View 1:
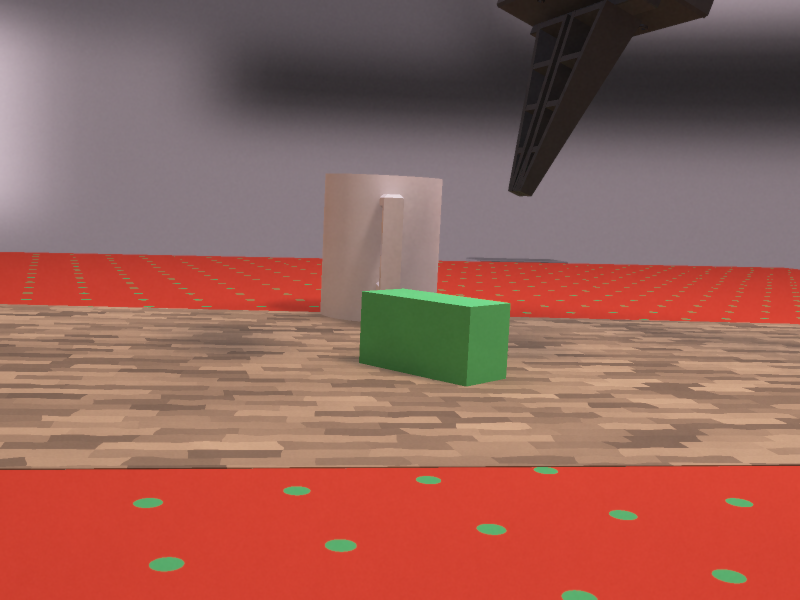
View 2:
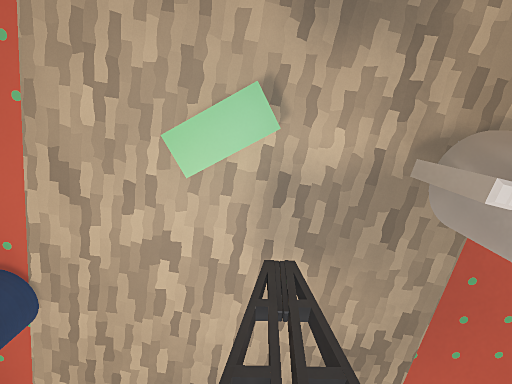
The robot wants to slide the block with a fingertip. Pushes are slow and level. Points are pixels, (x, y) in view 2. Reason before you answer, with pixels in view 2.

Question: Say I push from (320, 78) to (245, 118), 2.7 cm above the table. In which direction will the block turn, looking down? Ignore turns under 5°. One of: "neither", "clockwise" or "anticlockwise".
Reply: Center of mass: (224, 130)
The line of the push goes through the center of mass.
That leaves almost no lever to turn it.
Answer: neither
